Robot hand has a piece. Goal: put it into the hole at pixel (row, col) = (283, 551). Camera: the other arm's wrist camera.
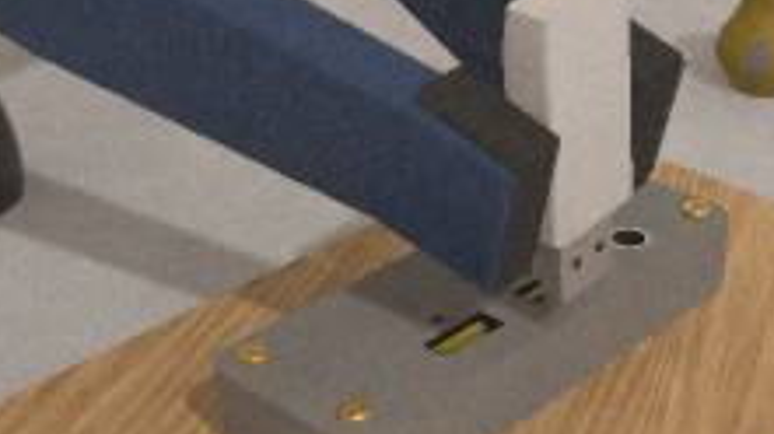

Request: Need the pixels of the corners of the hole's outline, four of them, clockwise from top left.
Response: (511, 293), (564, 263), (589, 273), (537, 304)

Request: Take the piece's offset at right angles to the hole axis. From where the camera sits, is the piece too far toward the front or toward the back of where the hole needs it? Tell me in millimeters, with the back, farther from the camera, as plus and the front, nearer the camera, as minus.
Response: -10.9 mm

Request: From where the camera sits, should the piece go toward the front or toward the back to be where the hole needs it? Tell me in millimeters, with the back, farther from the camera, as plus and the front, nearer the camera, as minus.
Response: +10.9 mm

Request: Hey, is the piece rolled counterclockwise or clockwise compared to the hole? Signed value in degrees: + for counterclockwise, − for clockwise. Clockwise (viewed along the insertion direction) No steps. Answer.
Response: 0

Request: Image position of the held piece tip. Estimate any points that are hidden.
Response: (577, 280)

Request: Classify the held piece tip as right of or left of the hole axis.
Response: Right

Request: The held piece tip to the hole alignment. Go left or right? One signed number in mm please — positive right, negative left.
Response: -4.0

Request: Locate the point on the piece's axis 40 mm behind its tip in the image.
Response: (566, 38)

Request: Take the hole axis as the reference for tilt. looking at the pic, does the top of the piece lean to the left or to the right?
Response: left

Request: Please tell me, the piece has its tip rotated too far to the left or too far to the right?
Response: Too far to the right.

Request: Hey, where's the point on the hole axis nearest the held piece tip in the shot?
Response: (552, 243)

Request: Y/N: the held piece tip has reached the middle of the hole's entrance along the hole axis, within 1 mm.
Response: No

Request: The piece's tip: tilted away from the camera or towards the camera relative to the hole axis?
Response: Away

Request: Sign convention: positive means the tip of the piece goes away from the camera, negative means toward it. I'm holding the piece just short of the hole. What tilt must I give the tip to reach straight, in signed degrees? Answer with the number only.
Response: -8

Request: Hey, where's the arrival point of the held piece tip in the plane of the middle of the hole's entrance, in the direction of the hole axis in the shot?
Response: (576, 321)

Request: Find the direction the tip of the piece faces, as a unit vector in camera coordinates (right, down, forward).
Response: [0.03, 0.78, 0.62]
